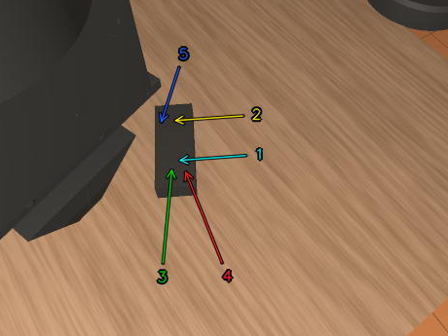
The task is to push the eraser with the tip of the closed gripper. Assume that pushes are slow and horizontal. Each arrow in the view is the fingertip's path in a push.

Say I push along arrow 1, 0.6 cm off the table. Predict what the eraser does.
It slides, and turns clockwise by about 30° (seen from above).

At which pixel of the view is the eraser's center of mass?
(175, 148)

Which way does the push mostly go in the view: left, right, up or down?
left

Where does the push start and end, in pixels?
From (246, 155) to (180, 160)
